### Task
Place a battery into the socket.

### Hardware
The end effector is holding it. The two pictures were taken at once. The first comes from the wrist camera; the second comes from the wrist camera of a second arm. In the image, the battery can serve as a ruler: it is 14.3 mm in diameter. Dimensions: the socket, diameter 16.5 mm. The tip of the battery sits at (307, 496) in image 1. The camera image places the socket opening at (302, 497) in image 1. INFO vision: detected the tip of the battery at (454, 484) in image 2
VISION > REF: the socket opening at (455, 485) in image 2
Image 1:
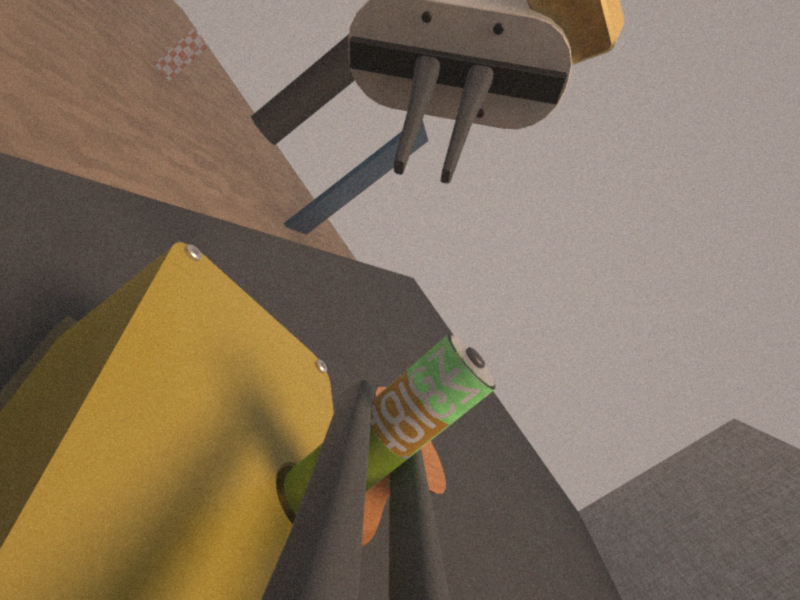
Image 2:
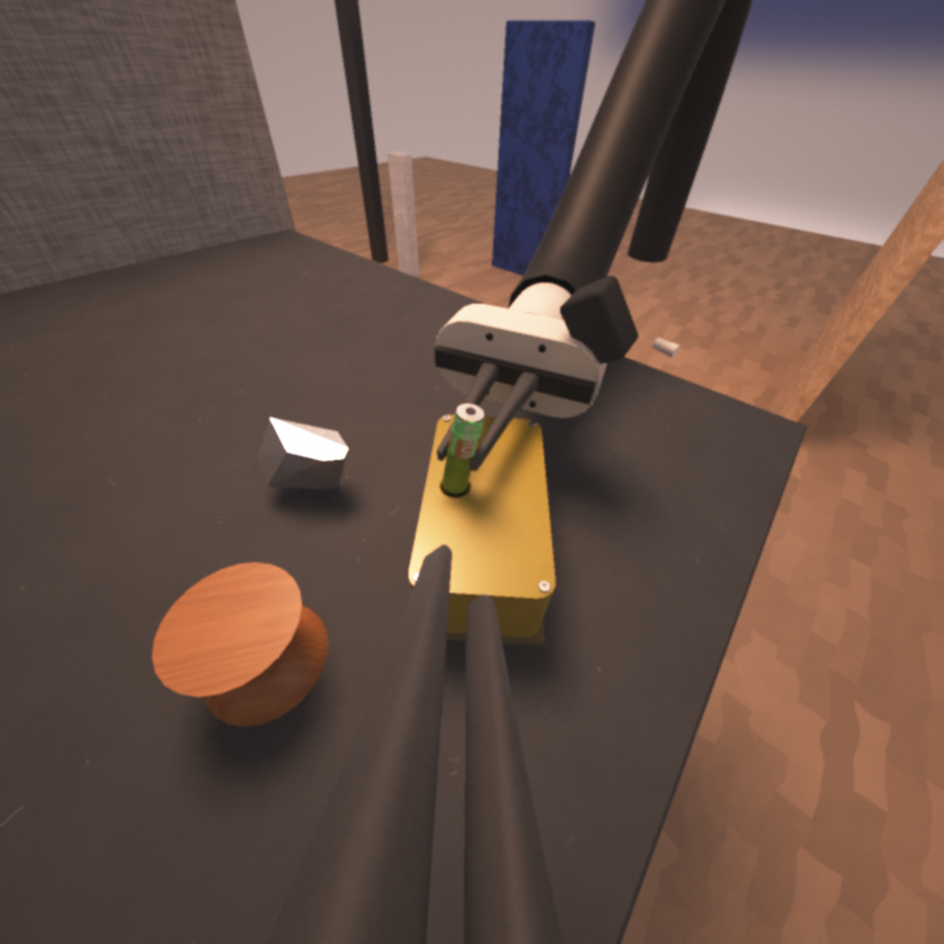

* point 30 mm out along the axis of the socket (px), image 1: (408, 427)
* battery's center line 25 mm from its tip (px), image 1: (385, 432)
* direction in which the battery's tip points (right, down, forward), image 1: [-0.72, 0.66, 0.23]
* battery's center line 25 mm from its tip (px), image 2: (461, 451)
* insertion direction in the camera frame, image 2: [-0.03, 0.69, 0.72]
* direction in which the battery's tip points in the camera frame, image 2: [-0.19, 0.69, 0.70]
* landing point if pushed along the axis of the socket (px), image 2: (454, 485)
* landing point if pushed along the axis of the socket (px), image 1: (304, 499)
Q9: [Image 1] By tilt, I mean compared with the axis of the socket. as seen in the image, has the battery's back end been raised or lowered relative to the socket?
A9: it's been raised.
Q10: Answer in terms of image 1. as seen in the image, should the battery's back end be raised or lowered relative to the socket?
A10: it should be lowered.
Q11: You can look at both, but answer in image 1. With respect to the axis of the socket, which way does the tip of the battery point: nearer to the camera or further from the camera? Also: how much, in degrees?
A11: 7 degrees further
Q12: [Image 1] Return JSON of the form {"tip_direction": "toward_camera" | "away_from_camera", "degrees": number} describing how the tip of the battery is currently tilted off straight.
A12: {"tip_direction": "away_from_camera", "degrees": 7}
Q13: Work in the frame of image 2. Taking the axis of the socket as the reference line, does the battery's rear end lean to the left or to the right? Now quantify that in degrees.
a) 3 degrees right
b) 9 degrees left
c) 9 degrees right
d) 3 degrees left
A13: c
